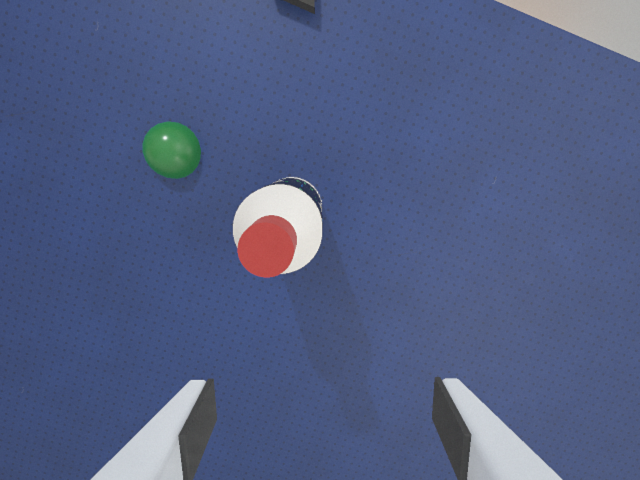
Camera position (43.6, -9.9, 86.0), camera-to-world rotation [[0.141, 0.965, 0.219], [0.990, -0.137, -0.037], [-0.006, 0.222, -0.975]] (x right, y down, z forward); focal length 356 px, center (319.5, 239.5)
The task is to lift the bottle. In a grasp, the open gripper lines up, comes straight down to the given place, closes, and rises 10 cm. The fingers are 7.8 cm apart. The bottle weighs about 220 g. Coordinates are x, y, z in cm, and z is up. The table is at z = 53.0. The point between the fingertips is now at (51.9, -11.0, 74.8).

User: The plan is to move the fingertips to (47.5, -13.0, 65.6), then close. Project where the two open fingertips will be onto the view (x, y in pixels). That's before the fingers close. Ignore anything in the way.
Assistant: (212, 234) and (345, 233)

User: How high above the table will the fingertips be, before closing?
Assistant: 12.6 cm

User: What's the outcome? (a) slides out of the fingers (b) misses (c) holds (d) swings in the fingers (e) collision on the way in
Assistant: c

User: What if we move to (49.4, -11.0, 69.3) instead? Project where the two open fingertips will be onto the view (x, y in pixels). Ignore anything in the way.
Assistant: (237, 282) and (395, 280)

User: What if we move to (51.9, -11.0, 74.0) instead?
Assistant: (221, 386) and (426, 385)

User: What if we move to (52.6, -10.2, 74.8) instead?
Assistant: (240, 412) and (455, 411)

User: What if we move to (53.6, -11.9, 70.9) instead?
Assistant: (228, 377) and (391, 376)

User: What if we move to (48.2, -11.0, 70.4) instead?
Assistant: (226, 264) and (397, 262)

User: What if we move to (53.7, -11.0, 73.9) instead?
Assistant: (231, 422) and (429, 421)

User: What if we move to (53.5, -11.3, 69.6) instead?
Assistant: (246, 359) and (399, 359)
